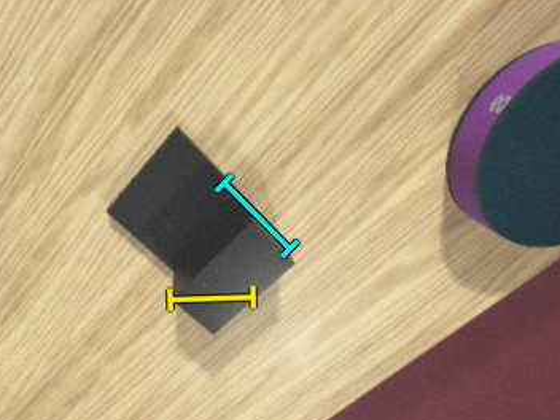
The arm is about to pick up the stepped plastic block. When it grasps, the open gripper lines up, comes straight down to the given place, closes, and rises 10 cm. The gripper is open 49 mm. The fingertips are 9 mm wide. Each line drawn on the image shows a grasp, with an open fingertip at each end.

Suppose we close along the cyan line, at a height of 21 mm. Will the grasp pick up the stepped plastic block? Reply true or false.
true
